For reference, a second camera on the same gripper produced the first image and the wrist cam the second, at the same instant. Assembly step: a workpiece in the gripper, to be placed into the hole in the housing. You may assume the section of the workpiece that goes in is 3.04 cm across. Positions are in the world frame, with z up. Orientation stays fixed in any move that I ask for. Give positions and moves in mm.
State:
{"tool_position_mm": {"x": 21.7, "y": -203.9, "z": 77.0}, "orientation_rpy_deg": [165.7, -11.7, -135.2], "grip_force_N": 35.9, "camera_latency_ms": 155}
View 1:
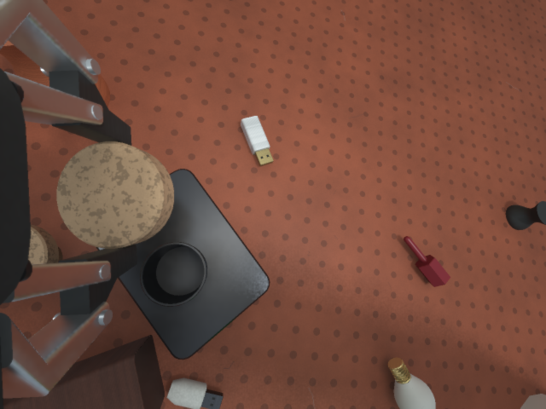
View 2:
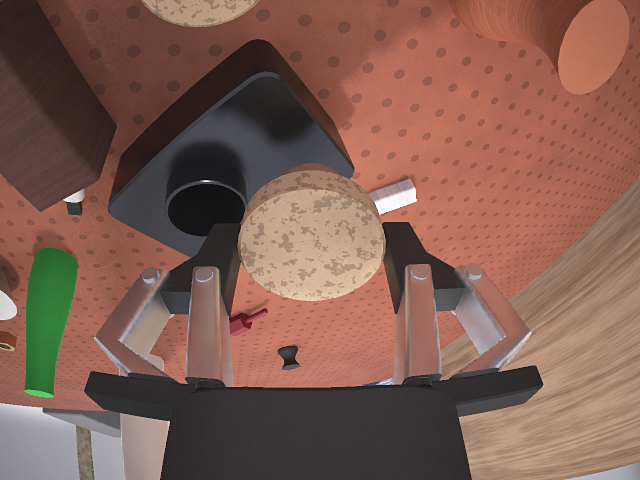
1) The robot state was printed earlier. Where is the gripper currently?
{"x": 21.7, "y": -203.9, "z": 77.0}
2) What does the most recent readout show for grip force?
35.9 N
